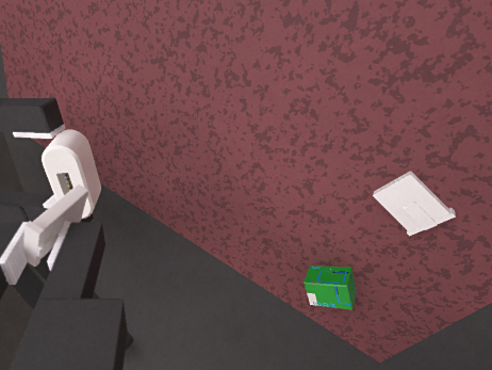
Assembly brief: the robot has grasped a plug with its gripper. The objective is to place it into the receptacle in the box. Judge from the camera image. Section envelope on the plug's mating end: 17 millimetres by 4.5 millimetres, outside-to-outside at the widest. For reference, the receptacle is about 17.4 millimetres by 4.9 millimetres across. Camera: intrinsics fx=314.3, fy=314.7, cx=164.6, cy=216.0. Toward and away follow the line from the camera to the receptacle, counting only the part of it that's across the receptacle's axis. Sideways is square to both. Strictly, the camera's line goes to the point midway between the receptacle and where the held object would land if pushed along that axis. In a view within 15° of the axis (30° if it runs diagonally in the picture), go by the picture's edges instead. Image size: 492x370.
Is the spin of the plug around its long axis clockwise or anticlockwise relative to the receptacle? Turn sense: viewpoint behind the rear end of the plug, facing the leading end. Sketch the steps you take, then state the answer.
Across its leading end, its midline runs from [74, 199] to [85, 206]
Matched to the receptacle, that would run from [75, 201] to [85, 203]
So it's rolled about 30° clockwise
Final answer: clockwise
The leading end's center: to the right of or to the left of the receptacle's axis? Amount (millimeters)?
5.4 mm right
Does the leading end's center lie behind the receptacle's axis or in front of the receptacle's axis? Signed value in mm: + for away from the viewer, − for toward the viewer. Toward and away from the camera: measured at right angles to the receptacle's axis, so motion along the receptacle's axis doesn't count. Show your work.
Leading end at [80, 202], receptacle at [68, 192]
Gap along the axis ≈ 10.8 mm
Pushed straight in, it lands at [87, 187]
Its miss has a component of 12.7 px toward the viewer
Scale that way ≈ 2.04 px/mm
Offset = 12.7 / 2.04 = 6.2 mm
Final answer: -6.2
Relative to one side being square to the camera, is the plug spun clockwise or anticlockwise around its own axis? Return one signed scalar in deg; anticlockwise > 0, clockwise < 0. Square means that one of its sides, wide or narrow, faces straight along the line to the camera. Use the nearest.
22
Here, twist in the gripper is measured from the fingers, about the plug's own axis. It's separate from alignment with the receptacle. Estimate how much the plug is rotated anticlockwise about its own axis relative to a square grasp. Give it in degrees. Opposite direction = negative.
-23
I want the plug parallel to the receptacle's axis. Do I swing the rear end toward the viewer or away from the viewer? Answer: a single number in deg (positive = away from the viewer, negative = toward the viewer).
-13
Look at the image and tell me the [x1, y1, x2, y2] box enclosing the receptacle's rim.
[55, 172, 80, 210]
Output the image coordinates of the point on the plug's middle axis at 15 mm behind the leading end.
[52, 227]
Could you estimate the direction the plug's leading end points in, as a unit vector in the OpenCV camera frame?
[0.41, -0.57, 0.71]
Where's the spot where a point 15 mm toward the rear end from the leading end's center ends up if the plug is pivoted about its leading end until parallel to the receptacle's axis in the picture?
[67, 228]
